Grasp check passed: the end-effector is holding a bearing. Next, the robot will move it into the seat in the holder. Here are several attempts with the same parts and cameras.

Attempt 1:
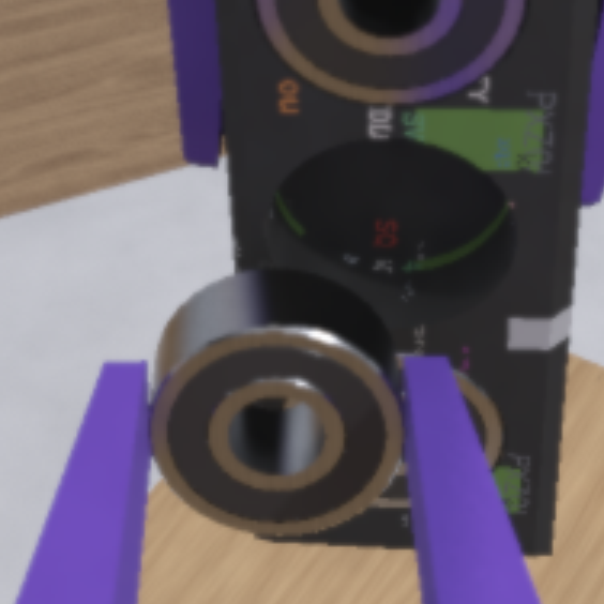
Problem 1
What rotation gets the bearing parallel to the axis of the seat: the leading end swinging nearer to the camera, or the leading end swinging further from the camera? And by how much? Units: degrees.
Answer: Nearer, 10 deg
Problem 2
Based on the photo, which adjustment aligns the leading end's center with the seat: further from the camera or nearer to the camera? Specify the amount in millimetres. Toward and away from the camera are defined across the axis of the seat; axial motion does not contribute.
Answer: Nearer, 12.4 mm
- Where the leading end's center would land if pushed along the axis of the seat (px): [282, 314]

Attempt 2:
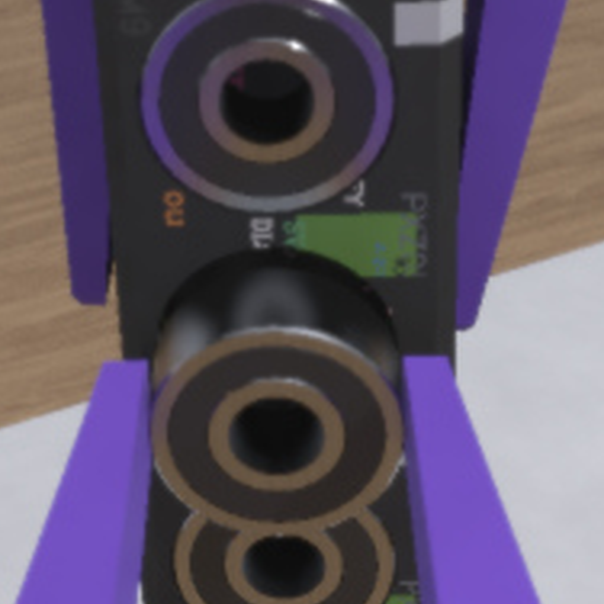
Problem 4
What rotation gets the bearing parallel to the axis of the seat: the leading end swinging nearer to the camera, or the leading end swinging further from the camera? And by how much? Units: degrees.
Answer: 0 deg
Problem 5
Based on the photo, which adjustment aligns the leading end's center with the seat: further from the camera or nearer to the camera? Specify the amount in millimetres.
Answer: 0.0 mm
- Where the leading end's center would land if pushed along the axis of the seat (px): [275, 350]
